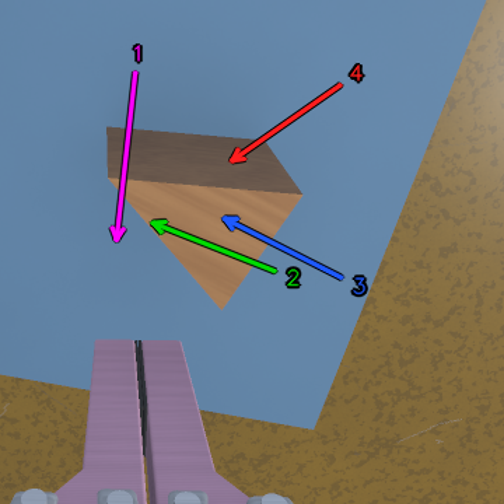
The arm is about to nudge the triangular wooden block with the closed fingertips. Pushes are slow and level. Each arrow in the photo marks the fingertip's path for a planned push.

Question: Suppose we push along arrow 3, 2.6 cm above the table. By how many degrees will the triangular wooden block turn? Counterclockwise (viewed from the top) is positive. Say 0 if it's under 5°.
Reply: 0
